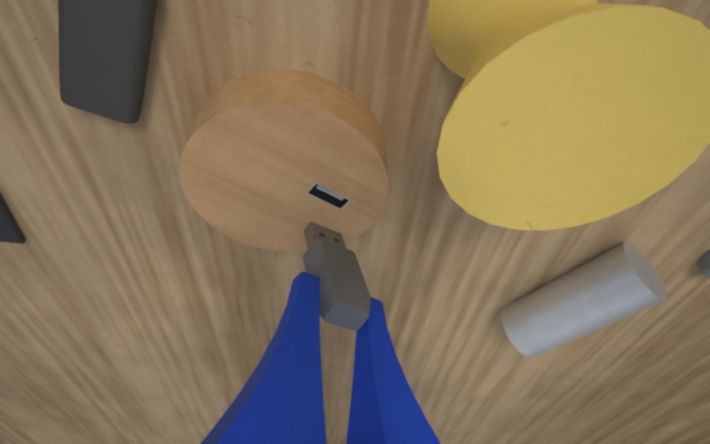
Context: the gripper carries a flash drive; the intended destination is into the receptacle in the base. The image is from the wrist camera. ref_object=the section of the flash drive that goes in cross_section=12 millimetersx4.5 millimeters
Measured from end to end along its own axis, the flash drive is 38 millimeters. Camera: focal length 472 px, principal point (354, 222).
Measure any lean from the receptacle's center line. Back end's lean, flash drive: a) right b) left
a
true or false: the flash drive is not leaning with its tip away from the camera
false
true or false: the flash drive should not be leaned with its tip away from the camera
true
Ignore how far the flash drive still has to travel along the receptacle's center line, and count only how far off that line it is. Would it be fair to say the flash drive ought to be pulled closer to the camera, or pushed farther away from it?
pulled
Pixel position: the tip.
(322, 232)
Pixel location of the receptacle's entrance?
(328, 196)
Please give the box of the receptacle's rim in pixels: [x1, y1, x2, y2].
[307, 183, 349, 208]
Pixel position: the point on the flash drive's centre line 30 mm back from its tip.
(340, 296)
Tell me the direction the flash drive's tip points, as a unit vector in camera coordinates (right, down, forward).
[-0.22, -0.56, 0.80]
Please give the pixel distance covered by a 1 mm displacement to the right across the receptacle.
3.2
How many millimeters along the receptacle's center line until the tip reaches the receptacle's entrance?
6.0 mm
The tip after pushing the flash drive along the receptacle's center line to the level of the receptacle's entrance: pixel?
(323, 218)
